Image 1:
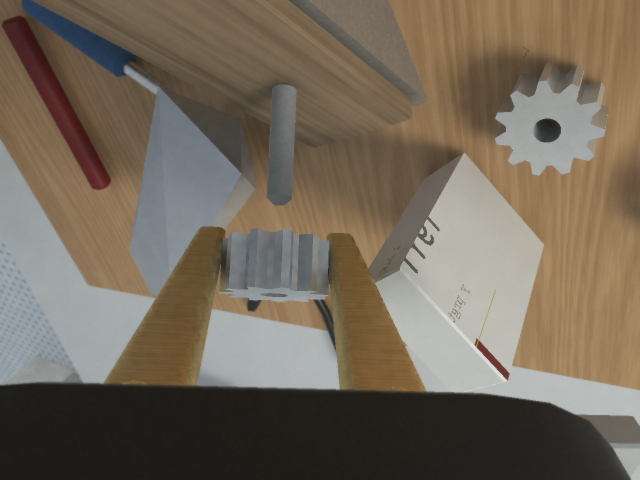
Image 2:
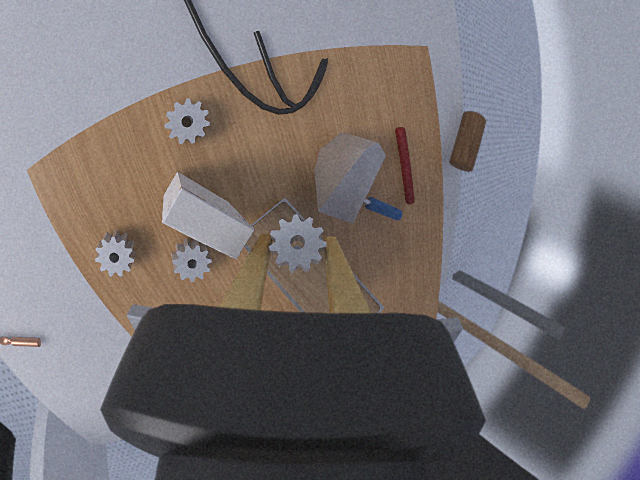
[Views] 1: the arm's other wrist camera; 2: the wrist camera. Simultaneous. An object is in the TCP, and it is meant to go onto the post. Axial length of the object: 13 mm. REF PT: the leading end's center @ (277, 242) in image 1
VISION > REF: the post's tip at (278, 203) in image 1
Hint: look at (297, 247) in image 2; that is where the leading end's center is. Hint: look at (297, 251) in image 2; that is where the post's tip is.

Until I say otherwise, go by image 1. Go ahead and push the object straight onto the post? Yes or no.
Yes. It's lined up and straight, so guide it straight on.
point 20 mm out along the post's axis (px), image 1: (275, 280)
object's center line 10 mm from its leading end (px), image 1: (275, 281)
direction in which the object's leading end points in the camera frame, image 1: [0.03, -0.97, 0.23]
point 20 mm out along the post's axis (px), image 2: (297, 243)
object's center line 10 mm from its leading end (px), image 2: (297, 243)
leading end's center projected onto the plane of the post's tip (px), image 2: (297, 250)
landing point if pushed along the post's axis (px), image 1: (278, 203)
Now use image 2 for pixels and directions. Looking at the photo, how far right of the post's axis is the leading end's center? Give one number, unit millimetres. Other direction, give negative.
0.0
